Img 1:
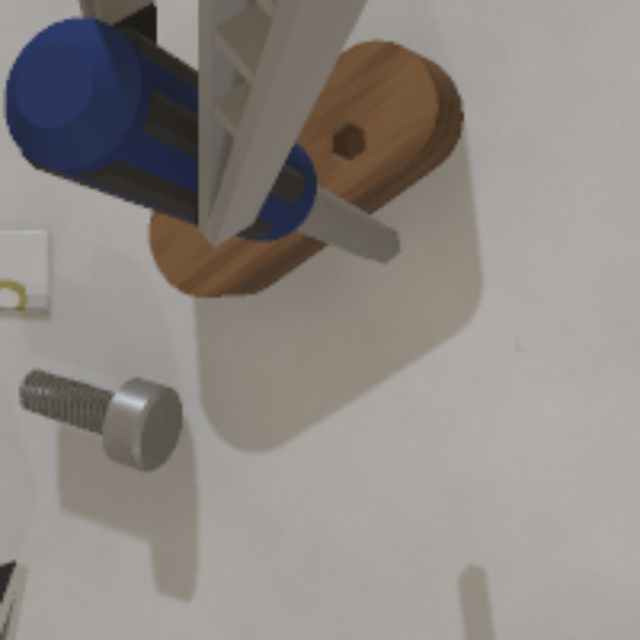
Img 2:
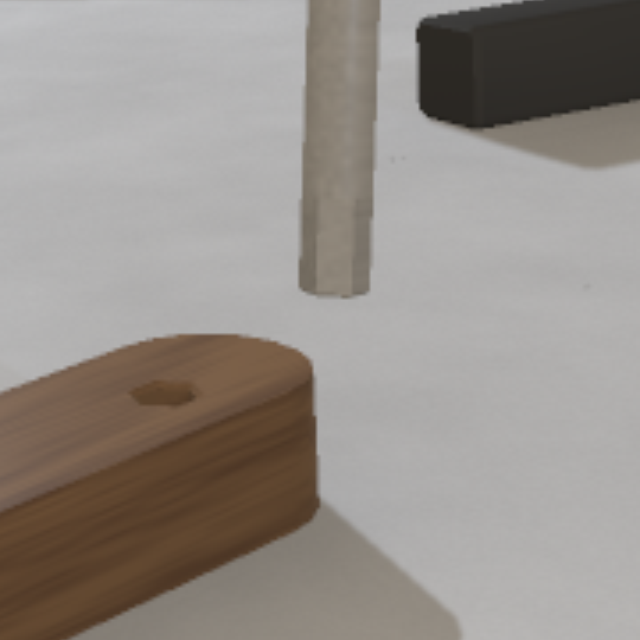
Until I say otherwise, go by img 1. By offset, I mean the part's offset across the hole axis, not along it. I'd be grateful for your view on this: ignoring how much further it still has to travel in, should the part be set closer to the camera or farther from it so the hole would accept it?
farther
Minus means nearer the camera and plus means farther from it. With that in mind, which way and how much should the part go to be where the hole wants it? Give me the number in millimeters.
+16.3 mm
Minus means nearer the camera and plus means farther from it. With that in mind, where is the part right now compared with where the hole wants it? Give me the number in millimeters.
-16.3 mm
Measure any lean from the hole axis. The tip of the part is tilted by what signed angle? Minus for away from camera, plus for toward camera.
-5°
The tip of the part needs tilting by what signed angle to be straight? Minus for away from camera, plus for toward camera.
+5°
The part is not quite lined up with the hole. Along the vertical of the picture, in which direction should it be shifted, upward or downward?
Upward
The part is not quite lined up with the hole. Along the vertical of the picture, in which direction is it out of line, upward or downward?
Downward
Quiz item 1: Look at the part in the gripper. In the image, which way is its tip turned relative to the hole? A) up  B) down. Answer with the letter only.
B
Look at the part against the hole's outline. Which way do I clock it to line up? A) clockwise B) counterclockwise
A
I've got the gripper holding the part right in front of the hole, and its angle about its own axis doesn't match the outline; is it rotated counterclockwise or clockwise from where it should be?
It's rotated 8° counterclockwise from where it should be.
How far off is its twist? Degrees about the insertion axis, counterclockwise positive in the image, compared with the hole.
+8
